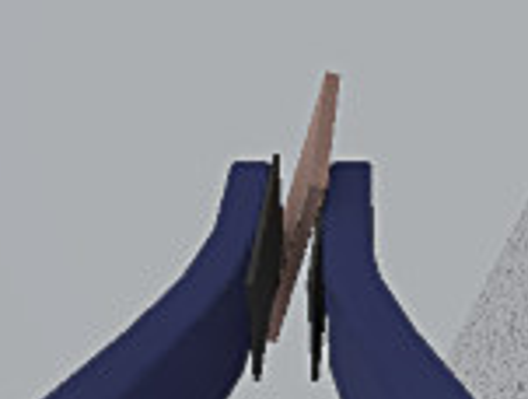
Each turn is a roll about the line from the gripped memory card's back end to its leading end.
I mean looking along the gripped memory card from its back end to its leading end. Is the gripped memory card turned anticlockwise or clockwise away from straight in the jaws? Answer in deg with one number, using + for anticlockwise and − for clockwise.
-17.8
